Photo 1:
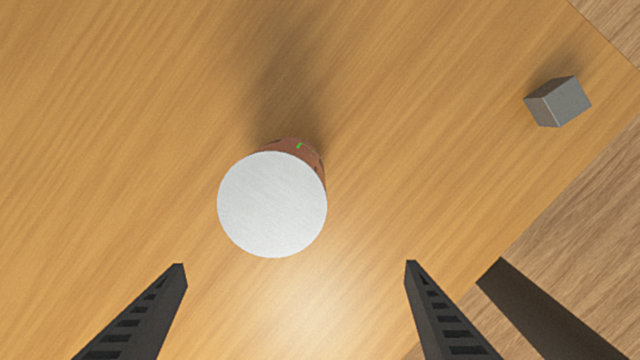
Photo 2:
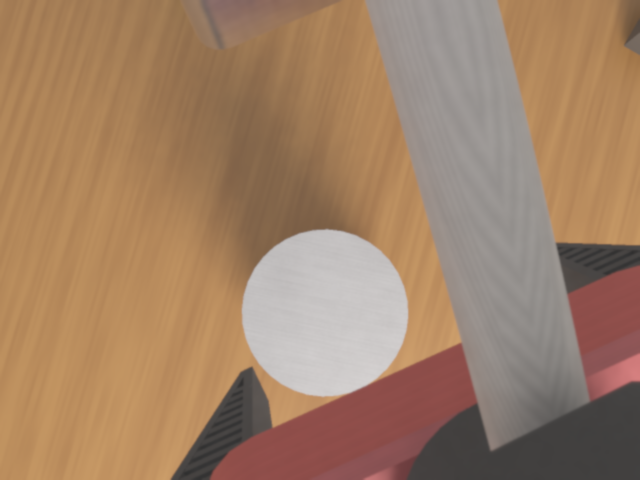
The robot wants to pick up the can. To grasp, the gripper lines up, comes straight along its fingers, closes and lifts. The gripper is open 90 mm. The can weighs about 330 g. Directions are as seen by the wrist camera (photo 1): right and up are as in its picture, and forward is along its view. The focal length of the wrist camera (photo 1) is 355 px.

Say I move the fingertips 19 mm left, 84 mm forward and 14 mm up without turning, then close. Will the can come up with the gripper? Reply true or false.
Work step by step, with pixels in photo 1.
Open fingertips: [206, 218] and [345, 216]
Their height above the table: 107 mm
Way in: clear.
The fingers overlap it by 17 mm from their tips.
Width at the pads: 64 mm
Once gripped, the pads press on it about 10° from head-on.
Weight: about 330 g
Center of mass: [282, 185]
The pads can hold that.
Answer: true

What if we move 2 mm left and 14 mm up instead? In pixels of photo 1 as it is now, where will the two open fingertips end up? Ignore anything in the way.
[179, 241] and [398, 238]

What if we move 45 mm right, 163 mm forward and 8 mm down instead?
[307, 233] and [411, 232]

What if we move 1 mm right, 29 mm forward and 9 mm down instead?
[210, 277] and [392, 274]

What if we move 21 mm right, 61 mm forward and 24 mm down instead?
[261, 287] and [415, 285]

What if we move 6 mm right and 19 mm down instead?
[201, 321] and [420, 318]

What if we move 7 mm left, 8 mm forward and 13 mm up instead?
[177, 240] and [384, 237]

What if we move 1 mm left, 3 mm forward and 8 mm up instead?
[185, 254] and [400, 251]

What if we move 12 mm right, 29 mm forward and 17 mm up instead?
[232, 225] and [415, 222]
